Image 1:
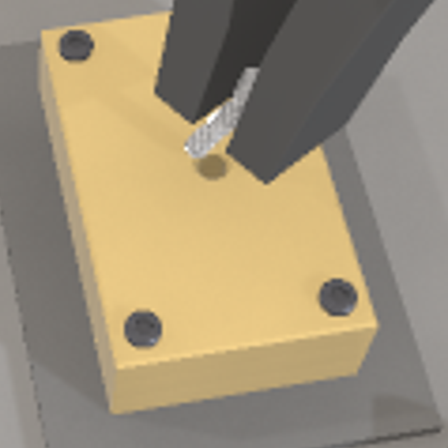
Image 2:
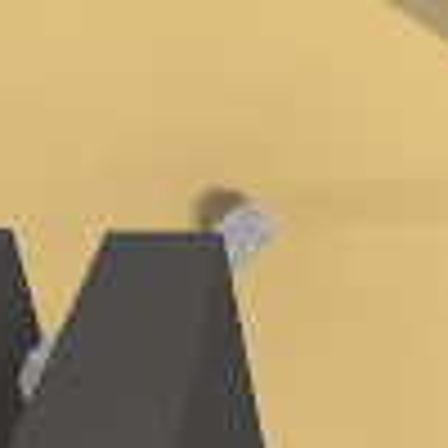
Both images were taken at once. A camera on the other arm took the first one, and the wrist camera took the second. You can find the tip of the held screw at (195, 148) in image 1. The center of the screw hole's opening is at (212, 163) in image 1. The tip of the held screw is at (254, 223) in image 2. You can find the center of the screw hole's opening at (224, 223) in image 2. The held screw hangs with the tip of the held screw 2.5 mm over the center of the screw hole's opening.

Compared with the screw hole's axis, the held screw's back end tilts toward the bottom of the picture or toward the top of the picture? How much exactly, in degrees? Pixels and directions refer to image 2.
Hard to tell from this view: somewhere between 9 deg up and 20 deg down. A closer look or another angle would help.
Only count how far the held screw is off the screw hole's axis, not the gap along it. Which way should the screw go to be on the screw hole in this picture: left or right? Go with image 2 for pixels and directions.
left
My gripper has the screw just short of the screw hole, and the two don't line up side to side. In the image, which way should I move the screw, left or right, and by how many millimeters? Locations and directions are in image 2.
Left, 3.3 mm
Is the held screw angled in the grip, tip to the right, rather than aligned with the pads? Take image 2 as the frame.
Yes
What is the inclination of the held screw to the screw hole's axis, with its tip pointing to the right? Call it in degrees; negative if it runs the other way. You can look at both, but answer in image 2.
18
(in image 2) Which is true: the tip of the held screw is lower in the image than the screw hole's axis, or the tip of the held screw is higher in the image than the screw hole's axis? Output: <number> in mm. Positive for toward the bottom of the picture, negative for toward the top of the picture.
-1.2
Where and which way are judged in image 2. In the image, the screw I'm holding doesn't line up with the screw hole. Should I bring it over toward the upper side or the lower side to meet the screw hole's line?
lower
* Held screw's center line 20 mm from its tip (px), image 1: (244, 102)
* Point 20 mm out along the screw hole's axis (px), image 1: (224, 99)
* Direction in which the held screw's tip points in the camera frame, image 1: [-0.27, 0.32, 0.91]
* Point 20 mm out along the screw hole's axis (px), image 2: (155, 325)
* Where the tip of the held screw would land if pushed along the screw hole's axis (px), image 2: (261, 212)
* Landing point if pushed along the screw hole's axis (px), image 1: (193, 155)
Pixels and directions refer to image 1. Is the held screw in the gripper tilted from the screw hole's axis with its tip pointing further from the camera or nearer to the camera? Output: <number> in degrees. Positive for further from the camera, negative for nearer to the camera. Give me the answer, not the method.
5
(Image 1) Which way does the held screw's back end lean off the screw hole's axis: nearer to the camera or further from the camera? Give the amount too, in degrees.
Nearer, 5 deg
